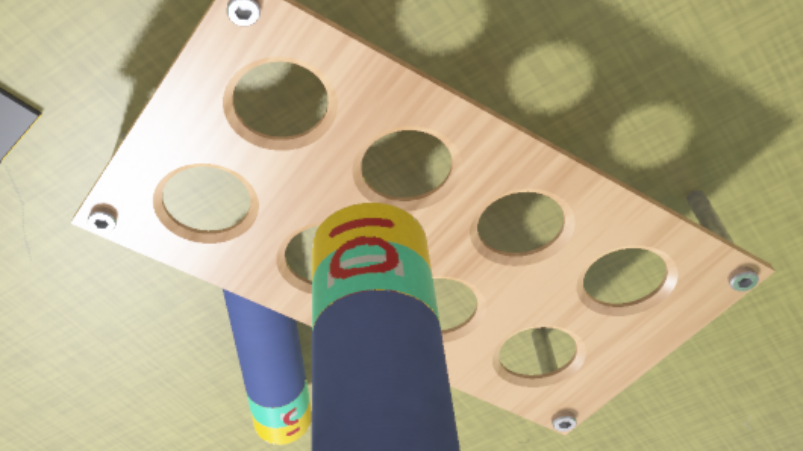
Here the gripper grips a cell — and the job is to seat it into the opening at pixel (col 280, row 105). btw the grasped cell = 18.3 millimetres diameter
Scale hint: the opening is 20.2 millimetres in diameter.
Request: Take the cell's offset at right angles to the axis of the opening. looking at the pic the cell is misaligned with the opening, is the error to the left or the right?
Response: to the right

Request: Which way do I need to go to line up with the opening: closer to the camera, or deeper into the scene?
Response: Deeper into the scene.
